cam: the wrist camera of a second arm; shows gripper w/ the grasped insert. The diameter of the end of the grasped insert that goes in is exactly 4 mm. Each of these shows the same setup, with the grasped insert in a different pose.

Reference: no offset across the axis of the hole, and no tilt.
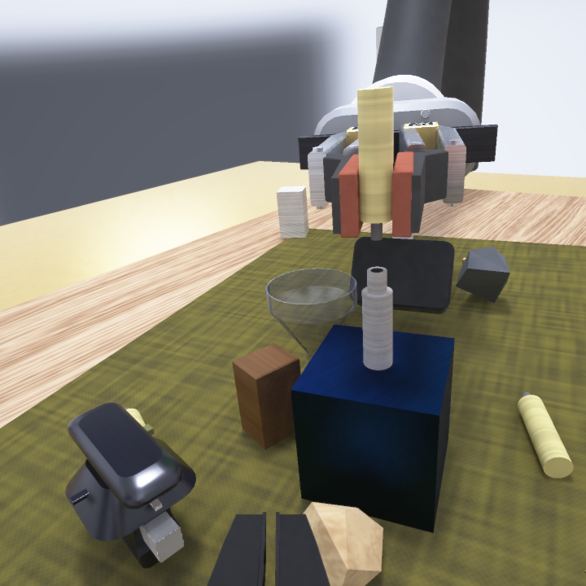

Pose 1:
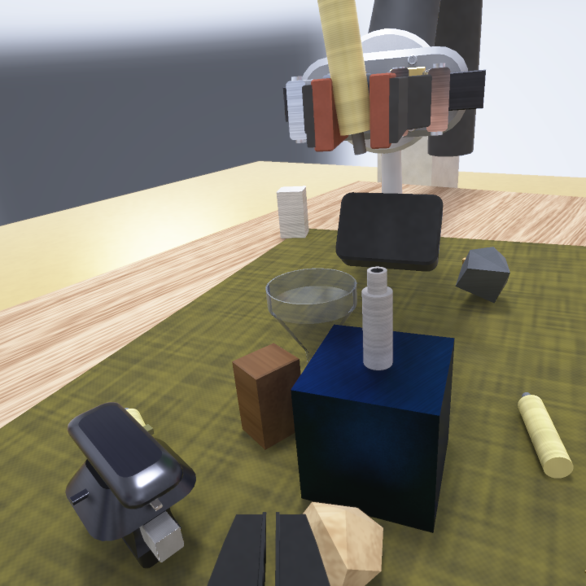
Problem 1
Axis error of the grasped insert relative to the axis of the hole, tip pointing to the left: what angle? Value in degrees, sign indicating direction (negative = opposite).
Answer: -8
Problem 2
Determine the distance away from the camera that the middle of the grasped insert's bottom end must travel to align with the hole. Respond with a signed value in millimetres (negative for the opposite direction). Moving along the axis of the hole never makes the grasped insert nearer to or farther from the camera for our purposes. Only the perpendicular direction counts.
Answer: -4
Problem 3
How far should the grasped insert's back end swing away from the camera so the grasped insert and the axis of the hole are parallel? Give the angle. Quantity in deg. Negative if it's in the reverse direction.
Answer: -1
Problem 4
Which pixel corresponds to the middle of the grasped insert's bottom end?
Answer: (360, 153)
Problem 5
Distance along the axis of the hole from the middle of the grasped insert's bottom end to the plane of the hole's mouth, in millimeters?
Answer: 40 mm

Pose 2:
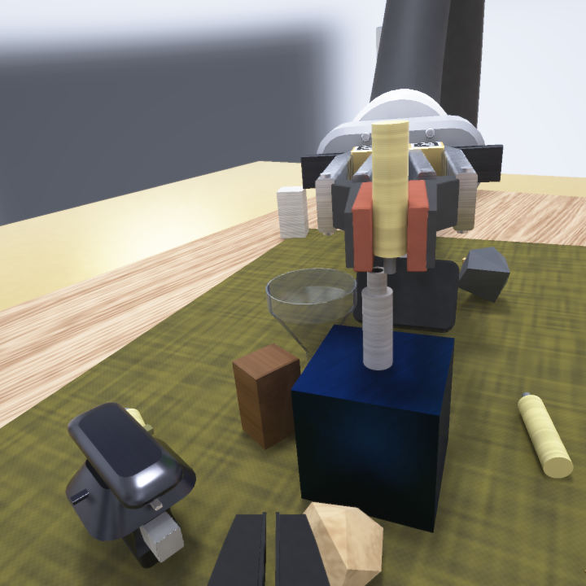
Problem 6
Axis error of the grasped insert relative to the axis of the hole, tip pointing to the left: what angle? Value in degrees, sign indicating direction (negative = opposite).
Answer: 0
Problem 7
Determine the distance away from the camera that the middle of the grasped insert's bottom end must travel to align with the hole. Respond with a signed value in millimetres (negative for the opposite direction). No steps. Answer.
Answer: 7
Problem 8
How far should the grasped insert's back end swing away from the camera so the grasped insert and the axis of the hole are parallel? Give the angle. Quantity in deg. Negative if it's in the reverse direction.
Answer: 0
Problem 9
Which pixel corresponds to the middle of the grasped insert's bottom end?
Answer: (390, 272)
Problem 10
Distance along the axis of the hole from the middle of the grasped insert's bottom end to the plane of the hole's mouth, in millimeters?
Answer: 2 mm

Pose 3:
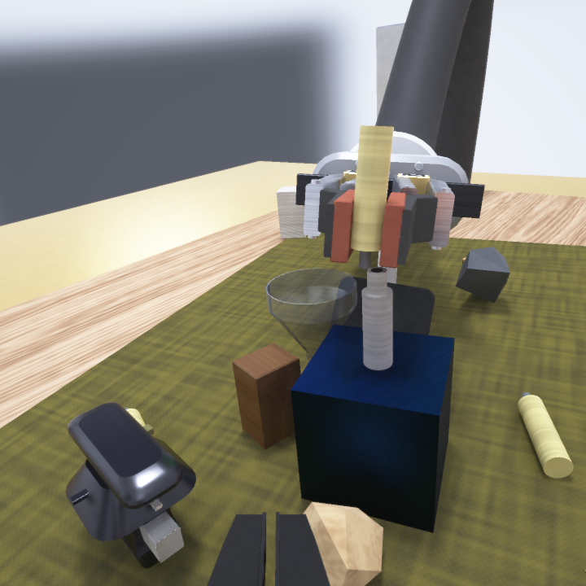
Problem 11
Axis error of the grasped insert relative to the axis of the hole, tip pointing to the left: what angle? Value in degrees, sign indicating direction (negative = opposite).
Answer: 6
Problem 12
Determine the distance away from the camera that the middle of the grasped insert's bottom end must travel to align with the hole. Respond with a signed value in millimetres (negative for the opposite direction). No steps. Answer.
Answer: -2
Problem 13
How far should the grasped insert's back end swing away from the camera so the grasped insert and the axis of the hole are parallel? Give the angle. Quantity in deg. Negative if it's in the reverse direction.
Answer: -7
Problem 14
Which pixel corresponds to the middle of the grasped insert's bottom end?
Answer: (364, 267)
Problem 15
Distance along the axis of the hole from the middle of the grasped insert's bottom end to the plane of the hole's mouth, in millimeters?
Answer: 0 mm

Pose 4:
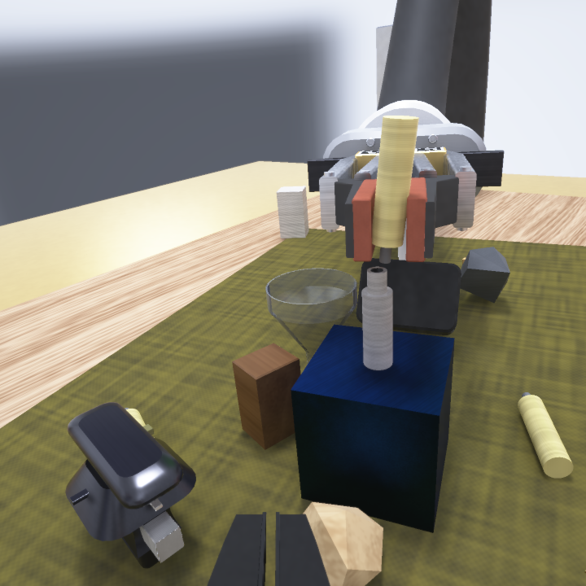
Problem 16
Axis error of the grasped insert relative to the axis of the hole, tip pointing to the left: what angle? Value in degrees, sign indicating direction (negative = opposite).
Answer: 6
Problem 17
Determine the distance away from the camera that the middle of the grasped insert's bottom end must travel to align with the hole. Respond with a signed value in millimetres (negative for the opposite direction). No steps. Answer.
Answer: -1
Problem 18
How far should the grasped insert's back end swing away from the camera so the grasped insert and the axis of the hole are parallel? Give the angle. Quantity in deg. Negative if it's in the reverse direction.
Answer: 1
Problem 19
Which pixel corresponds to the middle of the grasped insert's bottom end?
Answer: (384, 261)
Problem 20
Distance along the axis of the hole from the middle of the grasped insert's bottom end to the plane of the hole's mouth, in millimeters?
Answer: 3 mm

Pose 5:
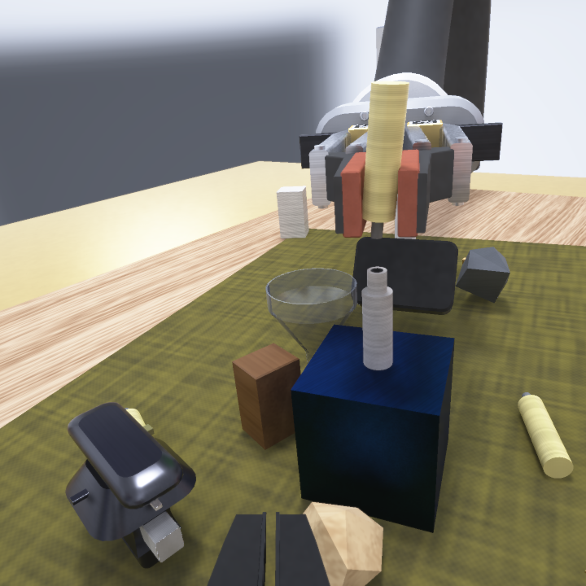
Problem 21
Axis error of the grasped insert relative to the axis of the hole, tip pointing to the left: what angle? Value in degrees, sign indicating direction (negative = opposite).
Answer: 5
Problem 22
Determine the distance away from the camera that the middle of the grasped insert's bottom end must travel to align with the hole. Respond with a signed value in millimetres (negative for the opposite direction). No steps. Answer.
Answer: 3
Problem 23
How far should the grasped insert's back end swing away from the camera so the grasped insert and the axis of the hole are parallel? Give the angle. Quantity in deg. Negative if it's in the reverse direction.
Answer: 4
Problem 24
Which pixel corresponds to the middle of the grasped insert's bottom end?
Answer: (376, 237)
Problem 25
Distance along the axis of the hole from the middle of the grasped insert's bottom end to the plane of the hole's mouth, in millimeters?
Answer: 13 mm

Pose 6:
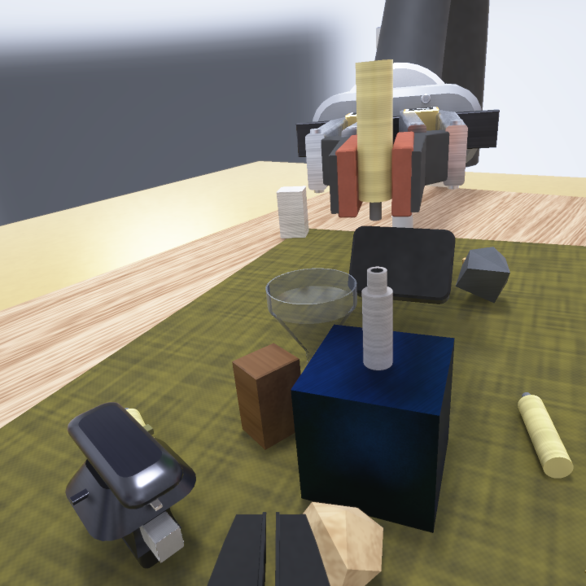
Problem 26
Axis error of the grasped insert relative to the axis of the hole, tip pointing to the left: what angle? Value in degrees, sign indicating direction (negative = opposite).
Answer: 0
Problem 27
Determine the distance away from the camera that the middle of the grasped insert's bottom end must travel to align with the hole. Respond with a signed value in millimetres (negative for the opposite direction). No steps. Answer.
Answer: 2
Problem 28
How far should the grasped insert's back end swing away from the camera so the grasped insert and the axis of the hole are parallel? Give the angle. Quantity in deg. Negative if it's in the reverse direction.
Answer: 0
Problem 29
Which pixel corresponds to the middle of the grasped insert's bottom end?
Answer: (375, 219)
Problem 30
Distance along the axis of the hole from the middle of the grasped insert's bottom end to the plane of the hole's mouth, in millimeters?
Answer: 19 mm

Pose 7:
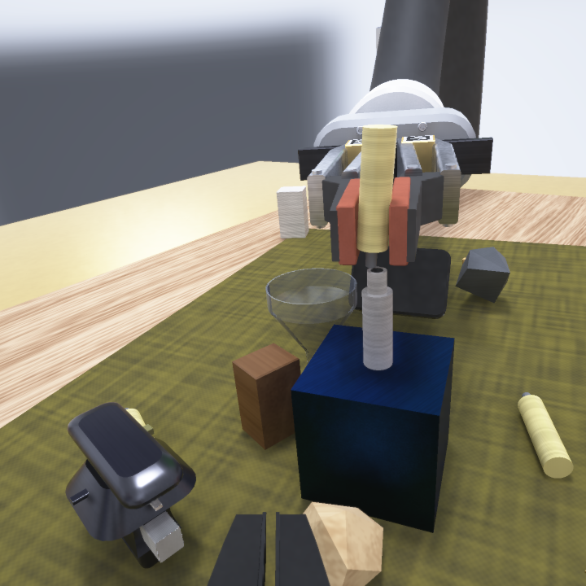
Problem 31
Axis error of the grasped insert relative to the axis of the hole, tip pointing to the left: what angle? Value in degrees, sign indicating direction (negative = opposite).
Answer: 4
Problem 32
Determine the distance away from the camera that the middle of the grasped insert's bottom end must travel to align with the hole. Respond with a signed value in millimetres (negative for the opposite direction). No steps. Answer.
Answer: -4
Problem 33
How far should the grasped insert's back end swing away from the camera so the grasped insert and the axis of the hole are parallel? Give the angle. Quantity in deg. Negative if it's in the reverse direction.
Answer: 0
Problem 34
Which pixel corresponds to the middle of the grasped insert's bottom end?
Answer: (370, 266)
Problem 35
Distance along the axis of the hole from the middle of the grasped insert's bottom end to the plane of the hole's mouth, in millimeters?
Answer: 0 mm
